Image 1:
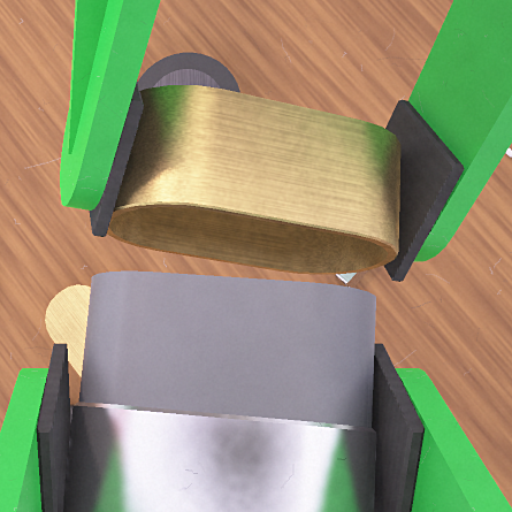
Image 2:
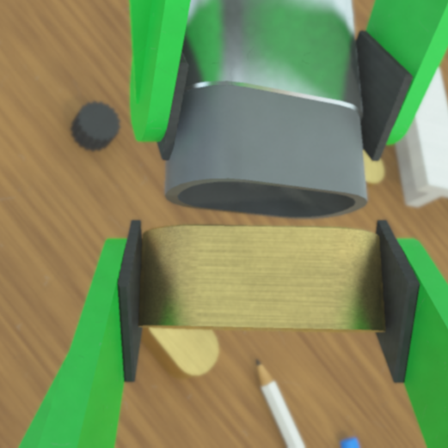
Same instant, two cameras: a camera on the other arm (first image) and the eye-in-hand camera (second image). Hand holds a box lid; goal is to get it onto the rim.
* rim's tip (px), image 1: (231, 290)
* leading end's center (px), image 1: (248, 243)
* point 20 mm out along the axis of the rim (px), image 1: (239, 173)
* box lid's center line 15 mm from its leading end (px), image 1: (254, 158)
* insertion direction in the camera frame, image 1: [-0.09, 0.98, -0.20]
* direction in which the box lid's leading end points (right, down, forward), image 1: [-0.09, 0.96, -0.25]
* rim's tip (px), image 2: (267, 201)
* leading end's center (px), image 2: (258, 237)
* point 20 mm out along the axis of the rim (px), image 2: (271, 293)
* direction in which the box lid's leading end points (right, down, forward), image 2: [0.02, -0.95, 0.31]
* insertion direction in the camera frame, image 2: [0.00, -0.93, 0.36]
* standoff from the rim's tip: 8 mm
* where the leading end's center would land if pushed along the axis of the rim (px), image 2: (257, 200)
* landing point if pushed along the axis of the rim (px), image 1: (245, 292)

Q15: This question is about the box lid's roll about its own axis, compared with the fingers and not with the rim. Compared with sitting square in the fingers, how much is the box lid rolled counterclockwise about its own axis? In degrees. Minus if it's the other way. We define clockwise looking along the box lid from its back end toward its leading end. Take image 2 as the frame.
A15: 0

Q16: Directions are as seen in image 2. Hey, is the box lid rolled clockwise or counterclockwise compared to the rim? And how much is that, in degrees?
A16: counterclockwise, 23°

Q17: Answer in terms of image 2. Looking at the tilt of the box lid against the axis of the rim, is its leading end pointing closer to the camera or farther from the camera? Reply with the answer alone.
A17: closer

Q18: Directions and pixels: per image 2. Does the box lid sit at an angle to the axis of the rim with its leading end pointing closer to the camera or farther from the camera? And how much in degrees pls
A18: closer, 3°

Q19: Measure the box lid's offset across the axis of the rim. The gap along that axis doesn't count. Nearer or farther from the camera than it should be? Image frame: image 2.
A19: nearer

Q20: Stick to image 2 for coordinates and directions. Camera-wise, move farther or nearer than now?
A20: Farther

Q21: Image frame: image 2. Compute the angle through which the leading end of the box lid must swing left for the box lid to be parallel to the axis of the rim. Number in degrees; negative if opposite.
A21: 1

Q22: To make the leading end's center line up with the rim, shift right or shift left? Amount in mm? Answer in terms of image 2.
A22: right, 2 mm

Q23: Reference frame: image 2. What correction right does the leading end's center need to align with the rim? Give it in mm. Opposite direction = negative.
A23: 2

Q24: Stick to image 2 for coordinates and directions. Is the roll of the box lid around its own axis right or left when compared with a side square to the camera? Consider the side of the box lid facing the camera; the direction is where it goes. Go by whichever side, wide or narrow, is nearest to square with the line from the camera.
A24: right
